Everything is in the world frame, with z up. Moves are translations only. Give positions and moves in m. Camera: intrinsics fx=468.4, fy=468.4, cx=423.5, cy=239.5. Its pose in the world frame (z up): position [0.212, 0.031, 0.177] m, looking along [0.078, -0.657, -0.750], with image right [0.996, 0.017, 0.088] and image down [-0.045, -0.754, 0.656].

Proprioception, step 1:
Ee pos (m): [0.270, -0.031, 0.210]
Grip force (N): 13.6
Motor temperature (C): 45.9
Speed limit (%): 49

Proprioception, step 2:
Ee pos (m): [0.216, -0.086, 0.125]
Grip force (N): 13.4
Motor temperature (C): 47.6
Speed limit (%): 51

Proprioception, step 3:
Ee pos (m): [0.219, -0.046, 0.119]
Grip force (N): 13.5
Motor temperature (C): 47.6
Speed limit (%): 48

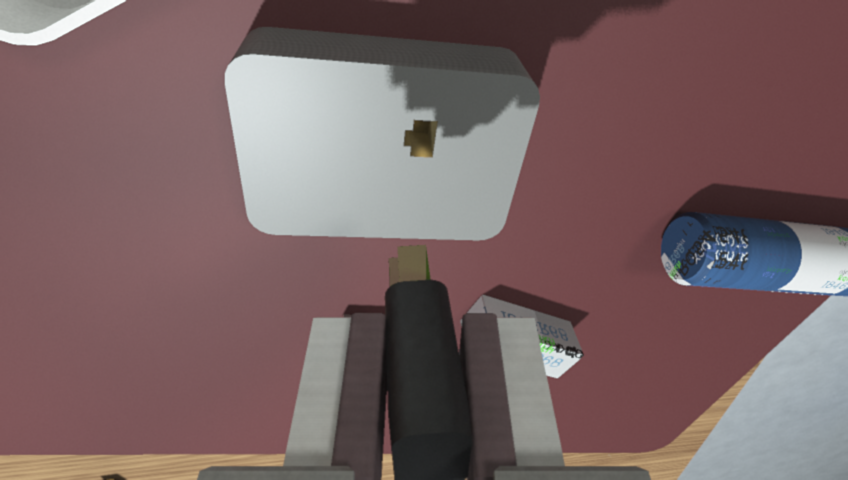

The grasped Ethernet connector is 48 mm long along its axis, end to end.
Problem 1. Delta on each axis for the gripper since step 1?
[-0.051, -0.015, -0.091]

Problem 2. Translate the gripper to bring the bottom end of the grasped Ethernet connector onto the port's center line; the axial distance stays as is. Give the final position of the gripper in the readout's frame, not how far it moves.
[0.225, -0.036, 0.119]

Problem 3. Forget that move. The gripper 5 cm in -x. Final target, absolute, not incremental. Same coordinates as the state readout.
[0.169, -0.046, 0.119]
